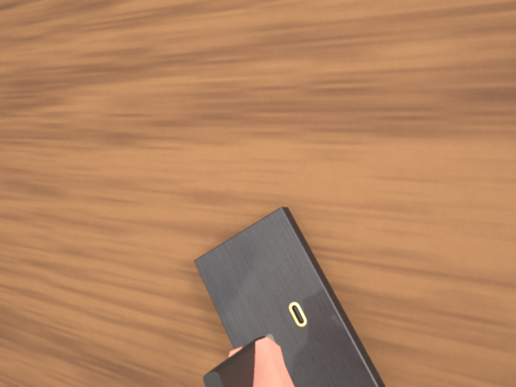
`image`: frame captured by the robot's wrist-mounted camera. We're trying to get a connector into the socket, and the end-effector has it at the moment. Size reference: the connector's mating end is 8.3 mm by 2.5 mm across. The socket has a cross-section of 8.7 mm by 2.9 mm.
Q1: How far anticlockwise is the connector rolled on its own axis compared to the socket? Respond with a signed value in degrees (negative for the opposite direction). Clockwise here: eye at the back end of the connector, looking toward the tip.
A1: -4
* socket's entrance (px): (297, 314)
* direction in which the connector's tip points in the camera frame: [0.43, 0.04, 0.90]
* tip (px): (273, 345)
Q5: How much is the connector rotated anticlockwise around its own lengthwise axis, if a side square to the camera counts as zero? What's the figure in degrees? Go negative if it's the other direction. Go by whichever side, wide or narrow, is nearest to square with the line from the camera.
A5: -16
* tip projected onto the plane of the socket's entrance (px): (299, 323)
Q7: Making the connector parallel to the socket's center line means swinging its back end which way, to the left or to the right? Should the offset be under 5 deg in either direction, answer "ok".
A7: ok
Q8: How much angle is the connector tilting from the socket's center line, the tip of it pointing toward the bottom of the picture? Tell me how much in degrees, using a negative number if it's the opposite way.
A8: -1
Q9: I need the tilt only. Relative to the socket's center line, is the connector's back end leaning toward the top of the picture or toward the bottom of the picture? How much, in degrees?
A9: down, 1 deg
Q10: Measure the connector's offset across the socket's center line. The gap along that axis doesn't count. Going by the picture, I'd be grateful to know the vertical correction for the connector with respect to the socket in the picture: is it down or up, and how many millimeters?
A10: Up, 3.7 mm
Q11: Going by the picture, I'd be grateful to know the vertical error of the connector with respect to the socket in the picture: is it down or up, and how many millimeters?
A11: Down, 3.7 mm
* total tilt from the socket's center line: 2 deg
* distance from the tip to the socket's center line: 0.0038 m
